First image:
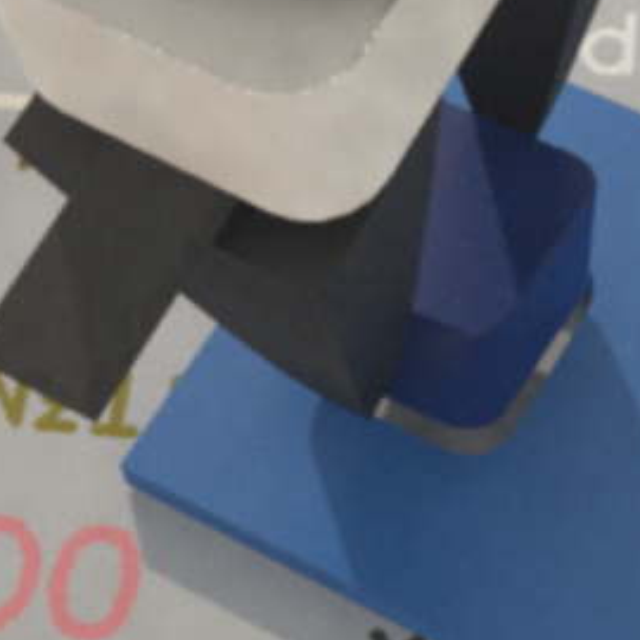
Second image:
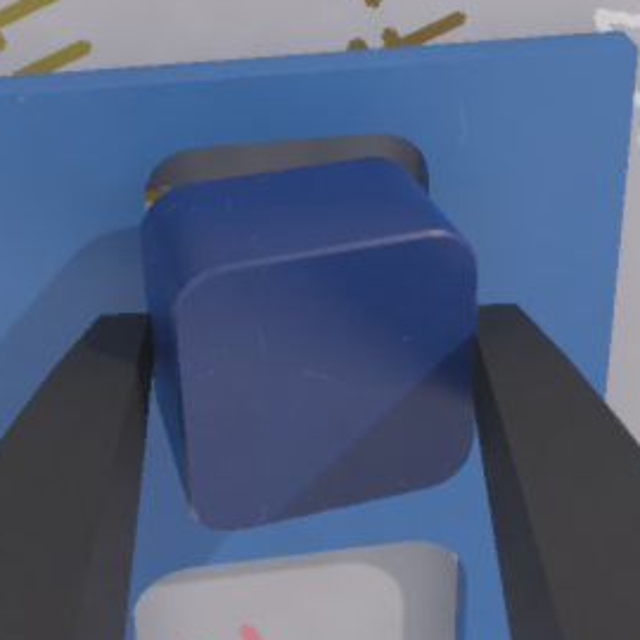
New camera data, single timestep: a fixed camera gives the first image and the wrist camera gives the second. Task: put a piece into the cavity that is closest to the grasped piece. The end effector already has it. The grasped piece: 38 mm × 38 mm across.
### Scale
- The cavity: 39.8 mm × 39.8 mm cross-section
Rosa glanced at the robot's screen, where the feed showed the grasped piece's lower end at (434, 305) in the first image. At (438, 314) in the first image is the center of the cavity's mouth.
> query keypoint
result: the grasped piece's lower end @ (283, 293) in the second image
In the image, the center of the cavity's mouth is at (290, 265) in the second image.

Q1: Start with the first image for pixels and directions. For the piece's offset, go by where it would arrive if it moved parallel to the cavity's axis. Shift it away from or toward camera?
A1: Away
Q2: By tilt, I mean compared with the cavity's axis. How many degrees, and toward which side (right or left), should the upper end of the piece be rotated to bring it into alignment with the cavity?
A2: 2.3° to the left
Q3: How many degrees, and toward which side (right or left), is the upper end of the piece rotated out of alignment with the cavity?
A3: 2.3° to the right
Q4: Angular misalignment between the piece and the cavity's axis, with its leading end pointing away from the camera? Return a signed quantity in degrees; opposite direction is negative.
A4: -8.3
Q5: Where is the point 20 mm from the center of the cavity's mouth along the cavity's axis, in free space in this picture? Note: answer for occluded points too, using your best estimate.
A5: (434, 247)
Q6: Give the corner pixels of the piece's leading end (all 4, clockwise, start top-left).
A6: (390, 182), (597, 270), (483, 441), (267, 341)
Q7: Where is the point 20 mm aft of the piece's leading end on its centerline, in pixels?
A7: (435, 219)
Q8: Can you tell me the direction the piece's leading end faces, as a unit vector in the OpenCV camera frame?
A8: [0.01, 0.61, 0.79]
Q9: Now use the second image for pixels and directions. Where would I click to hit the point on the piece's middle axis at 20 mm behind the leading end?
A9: (325, 371)
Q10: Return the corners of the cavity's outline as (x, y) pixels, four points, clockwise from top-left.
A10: (139, 152), (429, 128), (425, 365), (161, 392)
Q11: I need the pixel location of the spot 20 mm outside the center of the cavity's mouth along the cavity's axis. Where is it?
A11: (310, 346)
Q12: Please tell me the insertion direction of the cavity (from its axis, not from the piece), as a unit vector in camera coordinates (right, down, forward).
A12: [-0.14, -0.42, 0.90]
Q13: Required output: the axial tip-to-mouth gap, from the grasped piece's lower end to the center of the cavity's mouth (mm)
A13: 6 mm
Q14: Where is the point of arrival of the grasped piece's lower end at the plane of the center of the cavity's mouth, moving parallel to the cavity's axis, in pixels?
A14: (278, 269)
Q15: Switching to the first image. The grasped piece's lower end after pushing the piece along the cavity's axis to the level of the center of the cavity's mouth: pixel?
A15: (436, 325)
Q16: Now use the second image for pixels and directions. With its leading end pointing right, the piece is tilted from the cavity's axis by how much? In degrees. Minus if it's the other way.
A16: -8.5
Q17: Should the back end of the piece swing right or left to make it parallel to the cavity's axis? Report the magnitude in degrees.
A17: Left, 8.5°
